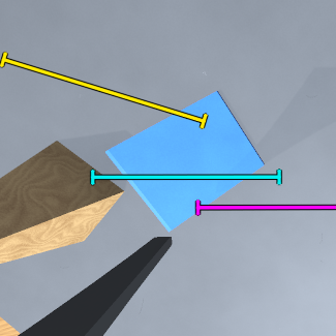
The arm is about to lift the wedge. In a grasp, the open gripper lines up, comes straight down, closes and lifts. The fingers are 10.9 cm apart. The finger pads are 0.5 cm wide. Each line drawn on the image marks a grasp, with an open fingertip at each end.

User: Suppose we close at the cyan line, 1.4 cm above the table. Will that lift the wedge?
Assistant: No
